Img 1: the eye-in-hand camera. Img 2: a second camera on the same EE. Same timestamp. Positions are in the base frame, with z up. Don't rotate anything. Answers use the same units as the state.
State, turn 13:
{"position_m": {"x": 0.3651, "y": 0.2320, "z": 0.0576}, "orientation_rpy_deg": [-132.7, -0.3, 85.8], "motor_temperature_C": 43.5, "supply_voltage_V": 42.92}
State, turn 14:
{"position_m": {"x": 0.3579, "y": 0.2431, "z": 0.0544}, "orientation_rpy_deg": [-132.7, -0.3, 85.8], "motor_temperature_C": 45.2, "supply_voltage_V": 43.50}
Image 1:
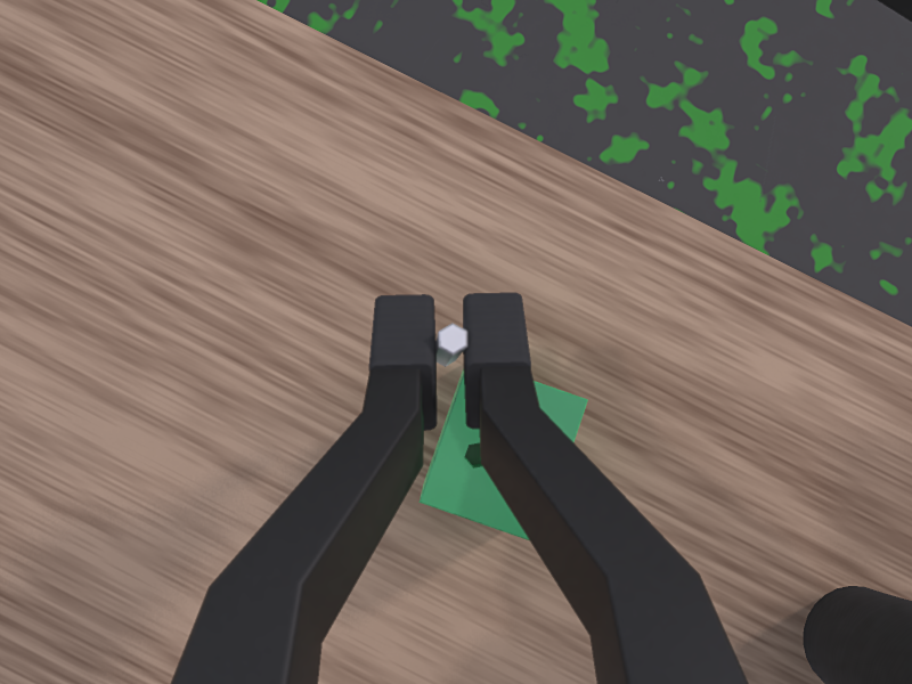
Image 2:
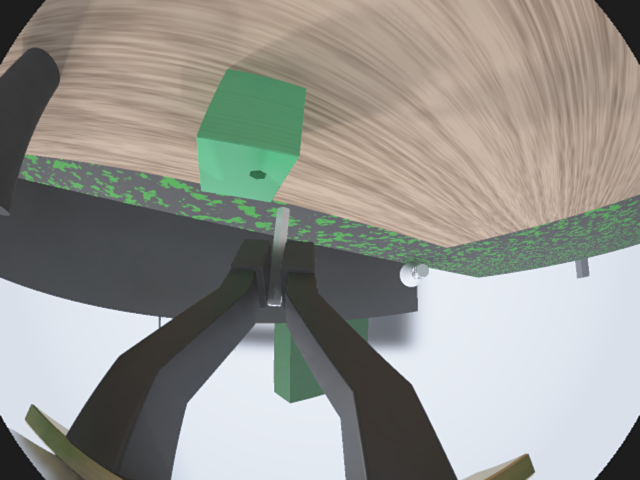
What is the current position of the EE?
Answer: {"x": 0.3579, "y": 0.2431, "z": 0.0544}

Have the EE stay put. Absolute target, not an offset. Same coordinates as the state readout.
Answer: {"x": 0.3579, "y": 0.2431, "z": 0.0544}

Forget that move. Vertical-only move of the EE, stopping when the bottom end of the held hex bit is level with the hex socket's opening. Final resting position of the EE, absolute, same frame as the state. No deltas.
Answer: {"x": 0.3579, "y": 0.2431, "z": 0.0522}

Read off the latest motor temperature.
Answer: 45.2 C

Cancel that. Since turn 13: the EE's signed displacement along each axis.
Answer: {"x": -0.0072, "y": 0.0111, "z": -0.0032}
